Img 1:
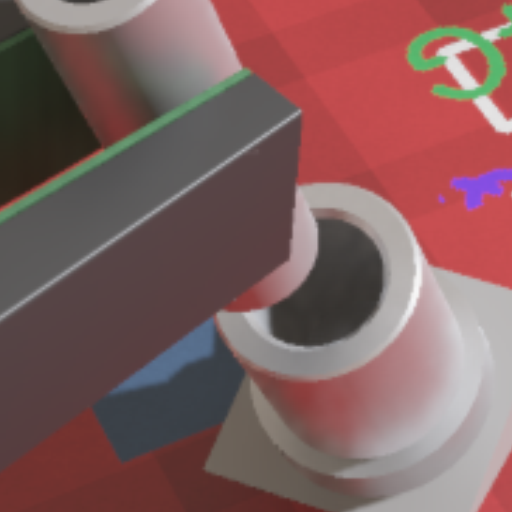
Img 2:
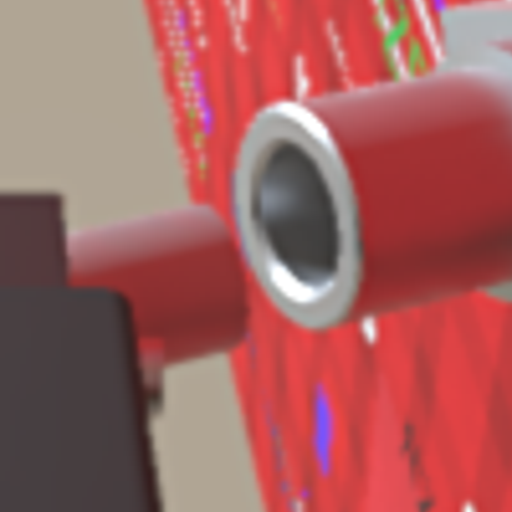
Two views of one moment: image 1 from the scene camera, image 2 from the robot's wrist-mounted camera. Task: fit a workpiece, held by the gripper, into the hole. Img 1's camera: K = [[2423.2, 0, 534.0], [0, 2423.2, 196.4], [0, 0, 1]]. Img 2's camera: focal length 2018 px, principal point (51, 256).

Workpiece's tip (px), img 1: (248, 248)
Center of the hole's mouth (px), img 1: (313, 278)
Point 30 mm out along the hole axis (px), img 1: (225, 133)
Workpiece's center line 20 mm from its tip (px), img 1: (186, 133)
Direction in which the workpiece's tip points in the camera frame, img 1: [0.15, 0.49, 0.86]
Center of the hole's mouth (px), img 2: (293, 219)
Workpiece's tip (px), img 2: (214, 277)
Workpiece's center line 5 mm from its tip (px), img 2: (161, 290)
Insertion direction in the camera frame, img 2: [0.90, -0.20, 0.40]
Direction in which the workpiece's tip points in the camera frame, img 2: [0.92, -0.21, 0.33]
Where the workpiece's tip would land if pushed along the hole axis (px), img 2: (310, 254)
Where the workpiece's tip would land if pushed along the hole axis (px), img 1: (276, 291)
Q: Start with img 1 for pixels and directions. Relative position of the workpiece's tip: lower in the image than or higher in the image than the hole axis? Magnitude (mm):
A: 1.1 mm lower
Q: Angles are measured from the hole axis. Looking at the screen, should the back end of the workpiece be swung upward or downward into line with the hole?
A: downward
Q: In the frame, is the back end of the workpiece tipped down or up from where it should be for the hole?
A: up
